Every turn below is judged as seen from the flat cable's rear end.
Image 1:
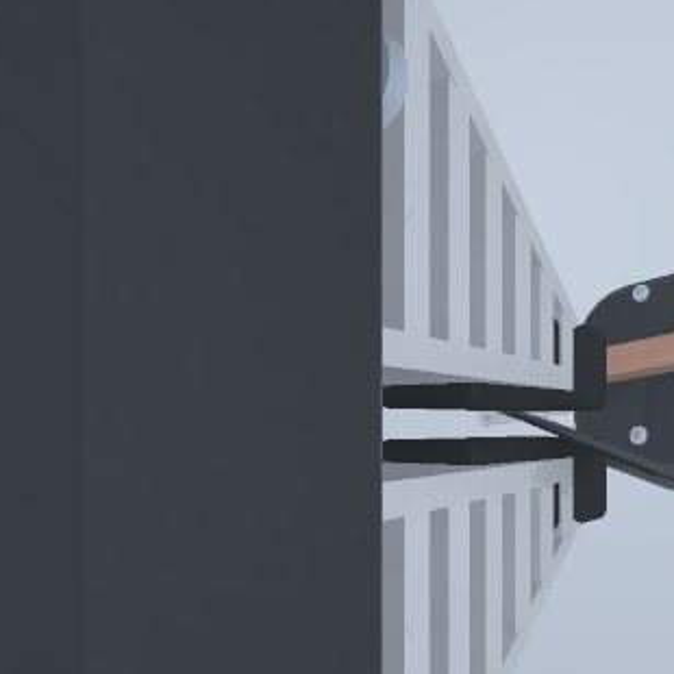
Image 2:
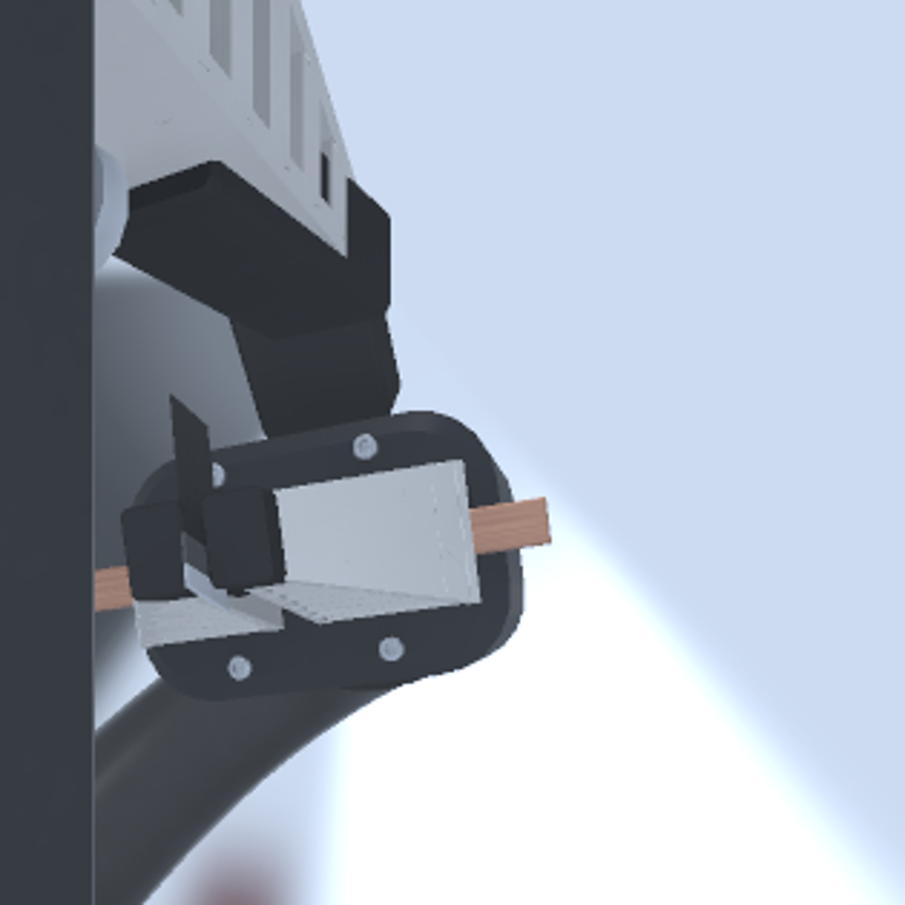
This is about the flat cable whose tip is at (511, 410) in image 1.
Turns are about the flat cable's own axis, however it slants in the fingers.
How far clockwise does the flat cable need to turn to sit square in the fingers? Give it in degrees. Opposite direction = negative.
-14

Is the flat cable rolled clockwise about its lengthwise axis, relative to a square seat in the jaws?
yes
